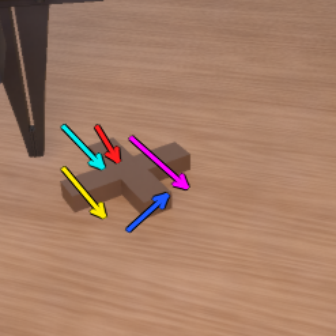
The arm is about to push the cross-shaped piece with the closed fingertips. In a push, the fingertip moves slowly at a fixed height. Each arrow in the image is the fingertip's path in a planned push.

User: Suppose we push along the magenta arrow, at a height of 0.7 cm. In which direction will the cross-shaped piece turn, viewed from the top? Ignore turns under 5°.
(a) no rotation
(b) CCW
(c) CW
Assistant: c
